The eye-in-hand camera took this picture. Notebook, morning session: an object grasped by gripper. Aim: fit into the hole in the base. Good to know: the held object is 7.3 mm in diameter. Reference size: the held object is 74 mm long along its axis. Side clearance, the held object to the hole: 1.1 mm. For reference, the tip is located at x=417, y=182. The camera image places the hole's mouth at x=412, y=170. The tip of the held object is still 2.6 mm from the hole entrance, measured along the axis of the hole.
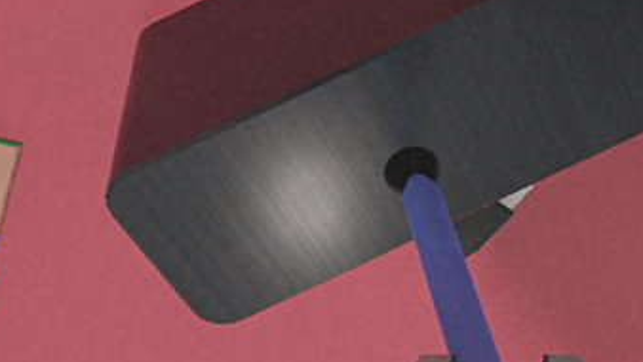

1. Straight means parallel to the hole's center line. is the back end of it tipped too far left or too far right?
right
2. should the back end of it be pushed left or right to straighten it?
left
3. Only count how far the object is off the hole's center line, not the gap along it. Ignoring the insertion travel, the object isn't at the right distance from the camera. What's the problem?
It's too far from the camera.
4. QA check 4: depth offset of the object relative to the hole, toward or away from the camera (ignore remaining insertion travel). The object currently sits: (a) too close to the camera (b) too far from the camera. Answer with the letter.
b
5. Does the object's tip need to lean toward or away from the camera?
It needs to lean away from the camera.
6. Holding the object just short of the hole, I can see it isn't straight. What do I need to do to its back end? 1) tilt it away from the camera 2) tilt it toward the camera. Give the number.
2
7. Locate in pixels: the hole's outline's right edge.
x=437, y=164
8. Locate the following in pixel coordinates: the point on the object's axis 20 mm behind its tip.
x=440, y=252
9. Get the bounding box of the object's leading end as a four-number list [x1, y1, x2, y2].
[407, 174, 426, 189]
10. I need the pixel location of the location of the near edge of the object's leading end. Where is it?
x=415, y=174
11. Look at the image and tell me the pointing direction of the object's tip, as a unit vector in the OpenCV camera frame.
[-0.28, -0.58, 0.77]
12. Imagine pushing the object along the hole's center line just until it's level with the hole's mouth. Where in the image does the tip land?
x=415, y=174
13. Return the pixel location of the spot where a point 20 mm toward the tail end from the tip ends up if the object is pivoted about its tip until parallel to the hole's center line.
x=434, y=246
